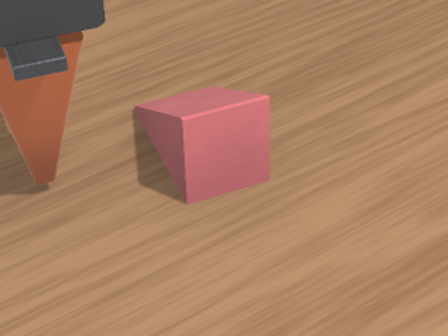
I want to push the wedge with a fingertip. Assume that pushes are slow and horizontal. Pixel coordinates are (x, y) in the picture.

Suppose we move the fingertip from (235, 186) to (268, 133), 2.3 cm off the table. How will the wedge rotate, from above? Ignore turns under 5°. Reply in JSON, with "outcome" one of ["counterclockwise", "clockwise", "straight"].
{"outcome": "counterclockwise"}
